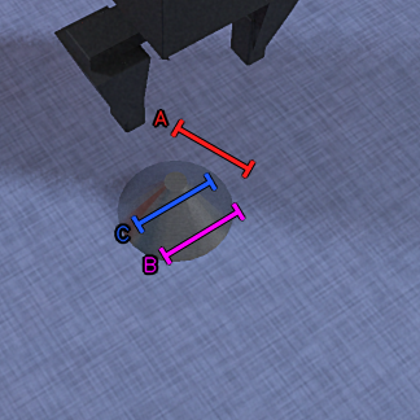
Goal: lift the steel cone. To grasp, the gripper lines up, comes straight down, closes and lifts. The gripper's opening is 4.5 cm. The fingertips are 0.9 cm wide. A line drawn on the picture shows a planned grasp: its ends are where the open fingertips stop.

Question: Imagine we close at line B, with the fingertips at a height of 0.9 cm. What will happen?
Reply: It slips out as the fingers close.
